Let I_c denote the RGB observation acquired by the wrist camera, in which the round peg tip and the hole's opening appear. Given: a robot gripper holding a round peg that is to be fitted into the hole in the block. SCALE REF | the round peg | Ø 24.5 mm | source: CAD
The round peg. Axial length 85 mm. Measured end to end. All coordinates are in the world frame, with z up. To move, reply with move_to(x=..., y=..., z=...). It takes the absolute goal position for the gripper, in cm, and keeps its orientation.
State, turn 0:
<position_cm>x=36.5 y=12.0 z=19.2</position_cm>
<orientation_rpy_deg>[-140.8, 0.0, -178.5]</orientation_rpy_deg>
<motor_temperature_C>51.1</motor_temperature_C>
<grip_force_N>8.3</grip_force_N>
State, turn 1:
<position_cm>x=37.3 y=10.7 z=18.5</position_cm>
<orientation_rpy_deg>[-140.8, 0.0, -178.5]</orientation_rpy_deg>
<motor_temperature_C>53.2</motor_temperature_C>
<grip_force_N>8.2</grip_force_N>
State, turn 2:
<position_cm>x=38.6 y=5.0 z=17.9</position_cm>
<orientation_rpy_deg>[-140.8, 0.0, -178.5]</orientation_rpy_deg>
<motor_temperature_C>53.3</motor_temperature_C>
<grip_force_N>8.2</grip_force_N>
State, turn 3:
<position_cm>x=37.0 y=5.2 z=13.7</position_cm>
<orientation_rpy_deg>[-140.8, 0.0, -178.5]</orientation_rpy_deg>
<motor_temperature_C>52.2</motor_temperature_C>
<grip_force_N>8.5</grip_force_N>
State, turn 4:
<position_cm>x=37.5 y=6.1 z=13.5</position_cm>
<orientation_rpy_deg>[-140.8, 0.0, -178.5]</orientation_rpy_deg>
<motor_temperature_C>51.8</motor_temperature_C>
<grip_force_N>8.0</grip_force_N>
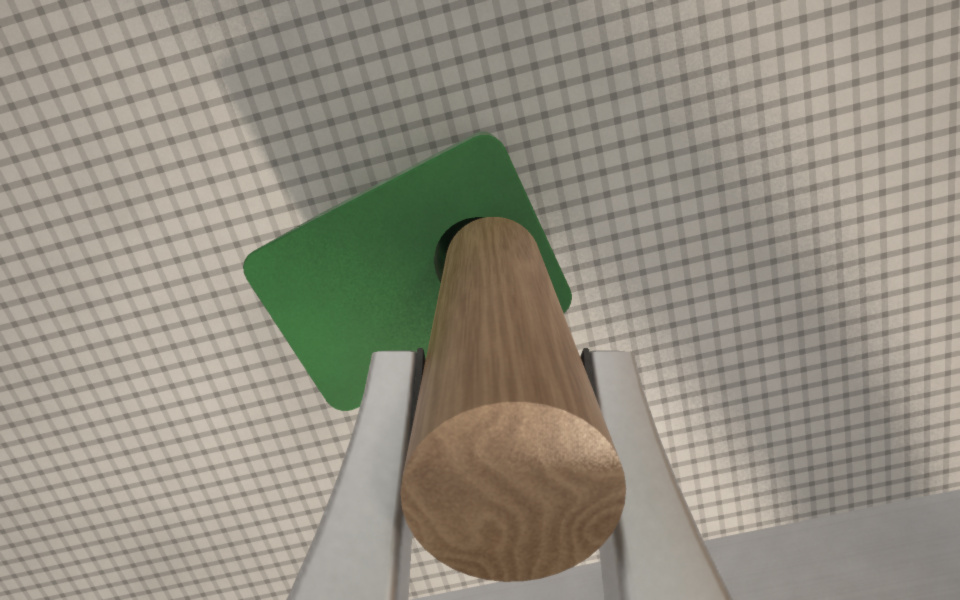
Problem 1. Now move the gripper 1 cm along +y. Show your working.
Now at x=37.5 y=6.1 z=13.5
Move by x=0.0 y=1.0 z=0.0
x: 37.5 + 0.0 = 37.5
y: 6.1 + 1.0 = 7.1
z: 13.5 + 0.0 = 13.5
Answer: move_to(x=37.5, y=7.1, z=13.5)
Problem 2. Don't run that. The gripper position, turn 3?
x=37.0 y=5.2 z=13.7
